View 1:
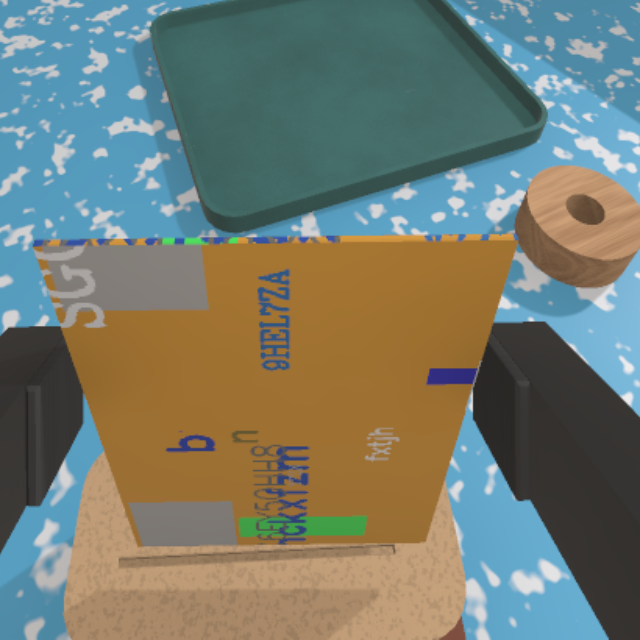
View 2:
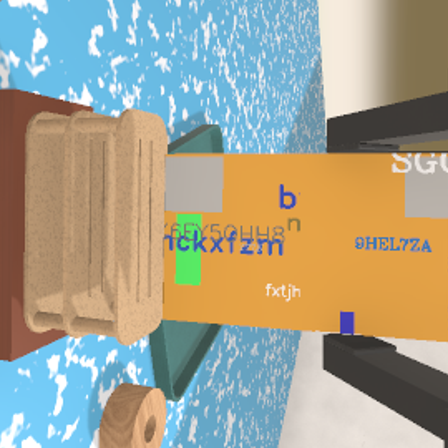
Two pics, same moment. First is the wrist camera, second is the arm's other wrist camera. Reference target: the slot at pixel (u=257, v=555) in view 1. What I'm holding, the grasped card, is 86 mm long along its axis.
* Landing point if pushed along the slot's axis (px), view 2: [139, 234]
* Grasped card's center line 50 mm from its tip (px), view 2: [320, 242]

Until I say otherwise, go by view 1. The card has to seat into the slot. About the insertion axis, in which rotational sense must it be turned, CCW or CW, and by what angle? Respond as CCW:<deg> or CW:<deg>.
CCW:2

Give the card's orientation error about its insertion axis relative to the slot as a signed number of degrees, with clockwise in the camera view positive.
2°
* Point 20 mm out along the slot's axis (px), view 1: [254, 529]
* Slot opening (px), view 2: [139, 220]
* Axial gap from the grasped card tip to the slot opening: 9 mm
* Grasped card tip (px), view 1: [281, 542]

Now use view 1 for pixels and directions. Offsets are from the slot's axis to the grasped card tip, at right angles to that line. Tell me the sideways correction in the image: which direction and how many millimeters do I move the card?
Left, 5 mm

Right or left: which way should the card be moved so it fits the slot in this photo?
left
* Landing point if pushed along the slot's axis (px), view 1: [281, 553]

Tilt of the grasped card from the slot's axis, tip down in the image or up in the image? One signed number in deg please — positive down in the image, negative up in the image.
7
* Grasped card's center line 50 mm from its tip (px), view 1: [278, 405]
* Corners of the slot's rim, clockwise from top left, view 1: [123, 558], [388, 544], [390, 553], [122, 567]
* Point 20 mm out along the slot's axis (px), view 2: [195, 223]
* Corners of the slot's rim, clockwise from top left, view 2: [139, 141], [141, 141], [139, 298], [137, 299]
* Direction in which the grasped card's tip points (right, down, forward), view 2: [-0.97, -0.01, 0.25]
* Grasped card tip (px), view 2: [164, 236]

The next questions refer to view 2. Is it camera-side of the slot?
No.
